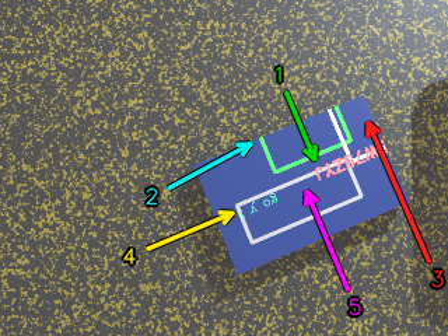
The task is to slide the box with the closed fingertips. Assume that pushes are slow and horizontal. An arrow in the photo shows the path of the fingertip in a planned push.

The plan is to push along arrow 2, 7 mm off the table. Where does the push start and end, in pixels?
From (169, 187) to (249, 144)

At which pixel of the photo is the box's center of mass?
(301, 184)

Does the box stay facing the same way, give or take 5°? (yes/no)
no
